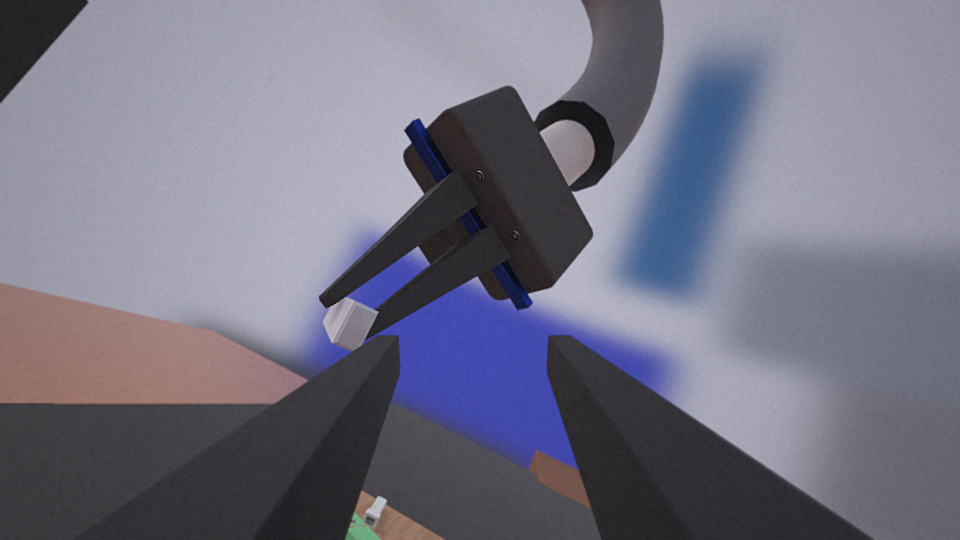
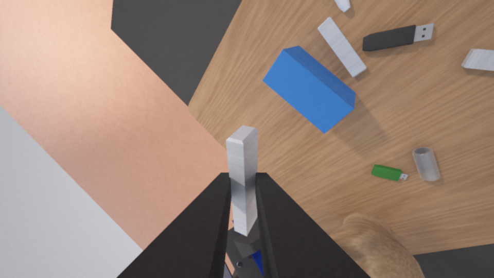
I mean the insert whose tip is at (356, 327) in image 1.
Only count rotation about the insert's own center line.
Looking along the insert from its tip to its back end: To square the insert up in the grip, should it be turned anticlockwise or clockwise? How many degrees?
clockwise, 28 degrees
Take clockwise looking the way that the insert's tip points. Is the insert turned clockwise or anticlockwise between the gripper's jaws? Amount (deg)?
clockwise, 28 degrees
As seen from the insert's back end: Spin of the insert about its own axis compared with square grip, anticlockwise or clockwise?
clockwise
